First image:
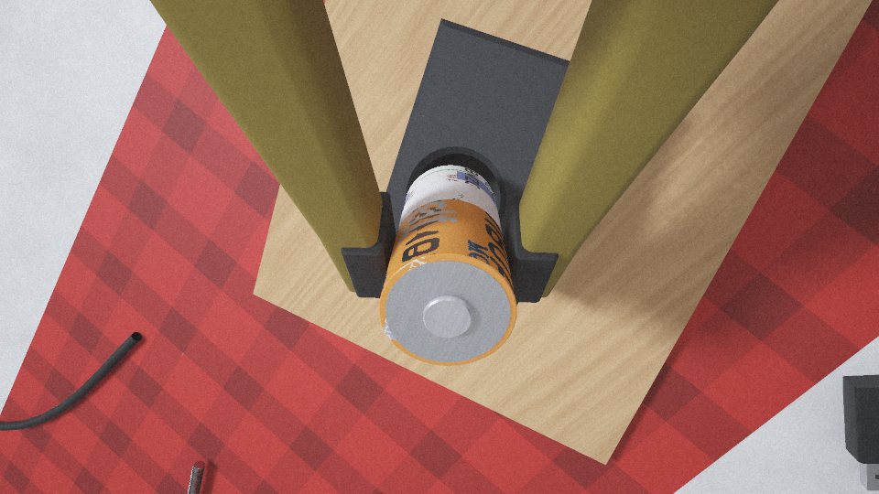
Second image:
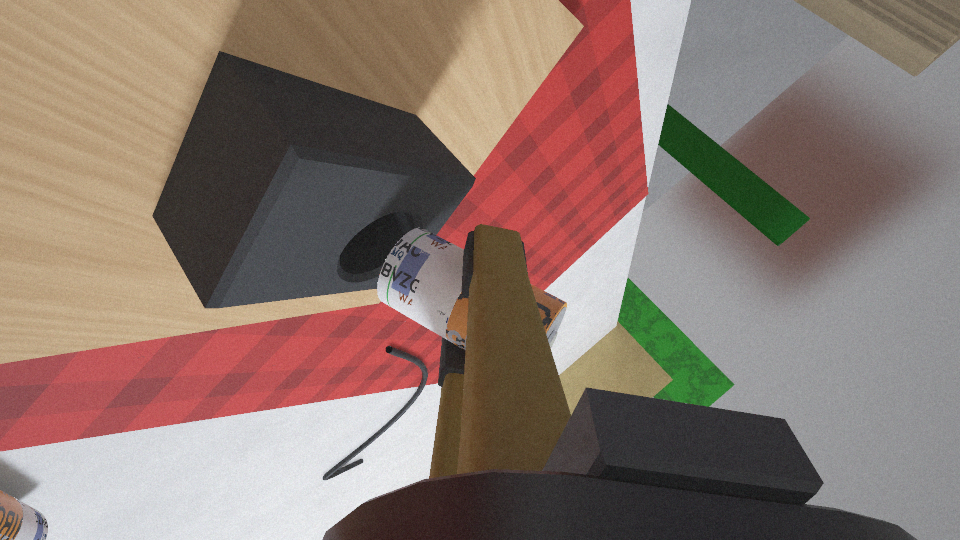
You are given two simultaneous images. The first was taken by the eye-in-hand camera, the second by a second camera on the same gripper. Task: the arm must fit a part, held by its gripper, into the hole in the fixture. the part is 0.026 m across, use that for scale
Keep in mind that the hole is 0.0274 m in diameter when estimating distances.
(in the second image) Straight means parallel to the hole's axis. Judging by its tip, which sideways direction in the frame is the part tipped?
Left

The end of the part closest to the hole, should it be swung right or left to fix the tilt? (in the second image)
It should be swung right.
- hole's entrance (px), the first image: (454, 199)
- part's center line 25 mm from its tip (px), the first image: (449, 250)
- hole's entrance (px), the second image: (381, 248)

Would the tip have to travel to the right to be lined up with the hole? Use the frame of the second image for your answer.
no
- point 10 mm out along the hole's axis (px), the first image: (446, 202)
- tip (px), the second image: (403, 265)
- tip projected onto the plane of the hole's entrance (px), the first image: (457, 205)
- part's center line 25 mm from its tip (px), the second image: (471, 302)

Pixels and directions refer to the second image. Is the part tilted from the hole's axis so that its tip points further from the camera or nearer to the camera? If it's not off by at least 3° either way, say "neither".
neither
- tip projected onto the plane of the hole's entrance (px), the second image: (387, 244)
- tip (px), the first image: (450, 208)
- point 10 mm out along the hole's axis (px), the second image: (399, 270)
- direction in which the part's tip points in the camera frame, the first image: [0.03, -0.47, 0.88]

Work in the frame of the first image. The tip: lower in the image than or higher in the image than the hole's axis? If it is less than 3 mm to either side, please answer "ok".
ok

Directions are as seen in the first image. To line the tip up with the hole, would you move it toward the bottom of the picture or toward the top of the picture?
up

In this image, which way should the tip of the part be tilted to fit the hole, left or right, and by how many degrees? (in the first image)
Right, 13 degrees

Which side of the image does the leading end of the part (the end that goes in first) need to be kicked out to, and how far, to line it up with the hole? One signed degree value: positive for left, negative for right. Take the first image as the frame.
-13°
